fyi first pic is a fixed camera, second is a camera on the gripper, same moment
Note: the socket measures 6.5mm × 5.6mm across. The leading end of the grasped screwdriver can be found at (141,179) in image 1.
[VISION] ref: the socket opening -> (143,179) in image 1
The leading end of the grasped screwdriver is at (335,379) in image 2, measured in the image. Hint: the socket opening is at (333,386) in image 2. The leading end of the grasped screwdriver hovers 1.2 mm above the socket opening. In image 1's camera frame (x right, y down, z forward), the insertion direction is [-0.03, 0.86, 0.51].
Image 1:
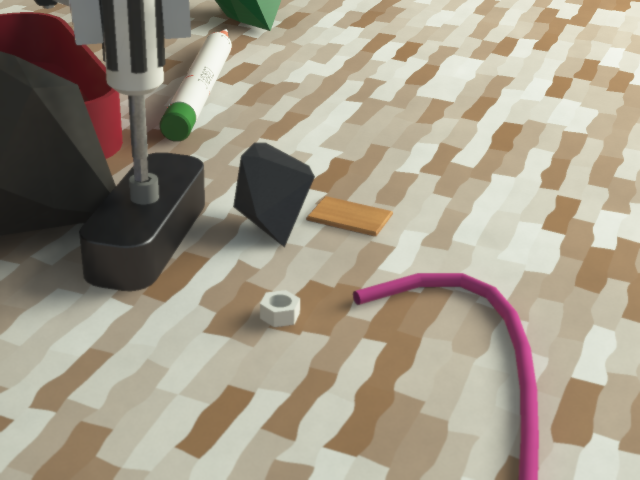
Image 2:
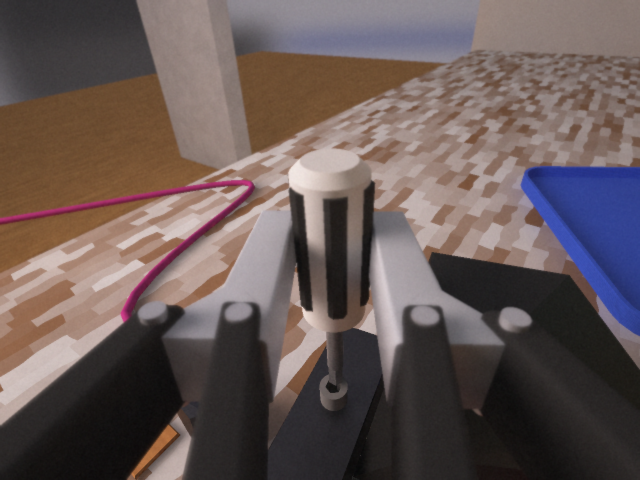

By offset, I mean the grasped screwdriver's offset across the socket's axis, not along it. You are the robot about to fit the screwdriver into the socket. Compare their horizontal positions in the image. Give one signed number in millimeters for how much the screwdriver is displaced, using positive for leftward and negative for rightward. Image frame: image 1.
+1 mm
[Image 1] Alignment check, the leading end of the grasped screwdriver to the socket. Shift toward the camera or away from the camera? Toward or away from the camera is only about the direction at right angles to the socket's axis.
Away
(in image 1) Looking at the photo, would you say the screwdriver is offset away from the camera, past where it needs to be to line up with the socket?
No
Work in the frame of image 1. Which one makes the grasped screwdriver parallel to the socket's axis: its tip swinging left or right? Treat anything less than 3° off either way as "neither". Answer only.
neither
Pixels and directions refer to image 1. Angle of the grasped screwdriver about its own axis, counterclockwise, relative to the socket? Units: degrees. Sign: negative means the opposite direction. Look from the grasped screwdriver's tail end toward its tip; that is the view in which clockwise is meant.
+24
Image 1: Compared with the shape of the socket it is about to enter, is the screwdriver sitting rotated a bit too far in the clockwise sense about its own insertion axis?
No
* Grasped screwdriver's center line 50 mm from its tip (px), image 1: (133,56)
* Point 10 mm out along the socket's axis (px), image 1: (142,155)
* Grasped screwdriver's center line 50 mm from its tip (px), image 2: (333,286)
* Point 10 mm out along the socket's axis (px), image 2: (333,370)
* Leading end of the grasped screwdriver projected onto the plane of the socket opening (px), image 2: (335,380)
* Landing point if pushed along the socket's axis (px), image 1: (141,181)
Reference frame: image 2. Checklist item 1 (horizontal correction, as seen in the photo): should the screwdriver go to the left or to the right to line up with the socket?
Left
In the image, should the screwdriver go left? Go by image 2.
Yes
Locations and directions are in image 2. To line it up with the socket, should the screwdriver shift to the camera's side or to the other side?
the camera's side
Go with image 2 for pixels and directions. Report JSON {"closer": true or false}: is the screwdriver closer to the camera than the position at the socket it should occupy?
{"closer": false}
